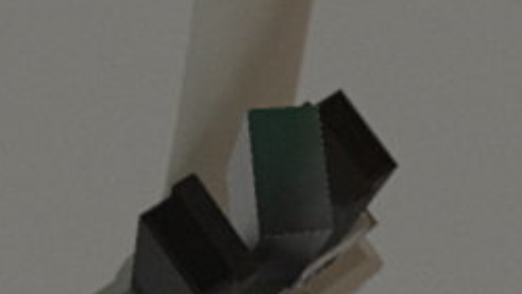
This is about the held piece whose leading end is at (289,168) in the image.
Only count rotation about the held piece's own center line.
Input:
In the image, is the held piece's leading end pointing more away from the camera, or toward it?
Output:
toward
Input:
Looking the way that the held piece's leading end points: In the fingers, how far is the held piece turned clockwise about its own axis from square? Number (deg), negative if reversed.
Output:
-29
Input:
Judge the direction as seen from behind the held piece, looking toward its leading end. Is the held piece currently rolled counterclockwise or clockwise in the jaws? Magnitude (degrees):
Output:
counterclockwise, 29 degrees
